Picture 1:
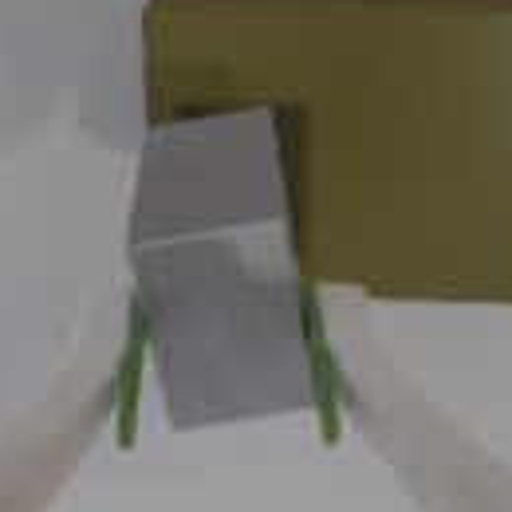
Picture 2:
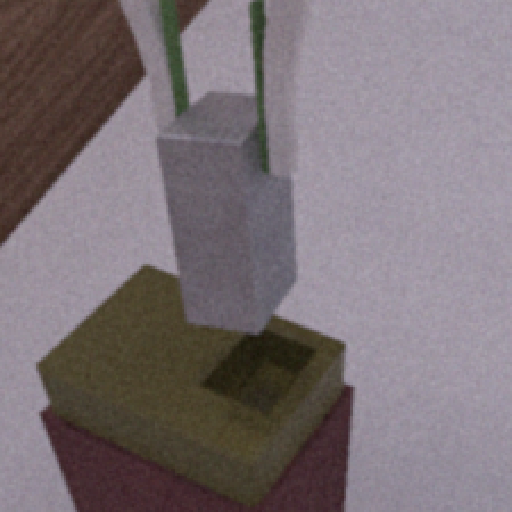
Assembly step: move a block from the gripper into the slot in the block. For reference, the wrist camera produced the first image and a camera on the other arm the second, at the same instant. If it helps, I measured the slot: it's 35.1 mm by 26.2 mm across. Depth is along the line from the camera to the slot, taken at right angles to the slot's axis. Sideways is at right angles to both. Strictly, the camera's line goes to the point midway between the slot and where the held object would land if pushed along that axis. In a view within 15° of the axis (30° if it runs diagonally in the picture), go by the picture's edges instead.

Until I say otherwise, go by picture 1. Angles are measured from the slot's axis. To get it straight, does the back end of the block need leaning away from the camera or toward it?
Toward the camera
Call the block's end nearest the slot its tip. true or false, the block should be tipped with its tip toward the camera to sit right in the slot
false
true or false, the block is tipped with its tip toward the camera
true
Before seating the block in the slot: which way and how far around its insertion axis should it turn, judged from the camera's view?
clockwise 10°
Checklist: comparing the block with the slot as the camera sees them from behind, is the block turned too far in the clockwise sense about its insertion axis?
No
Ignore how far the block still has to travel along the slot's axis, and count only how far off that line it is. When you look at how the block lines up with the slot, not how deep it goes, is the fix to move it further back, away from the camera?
Yes
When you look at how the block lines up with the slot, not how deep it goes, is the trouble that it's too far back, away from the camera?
No
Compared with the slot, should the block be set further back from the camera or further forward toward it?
Further back
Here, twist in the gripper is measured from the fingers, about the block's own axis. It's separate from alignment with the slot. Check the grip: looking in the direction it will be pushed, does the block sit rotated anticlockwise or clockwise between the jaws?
It sits rotated anticlockwise between the jaws.
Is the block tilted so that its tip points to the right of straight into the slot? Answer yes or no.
no
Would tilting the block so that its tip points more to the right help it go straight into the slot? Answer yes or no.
yes
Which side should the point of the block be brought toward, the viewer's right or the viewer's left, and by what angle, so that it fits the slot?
The viewer's right, 9°
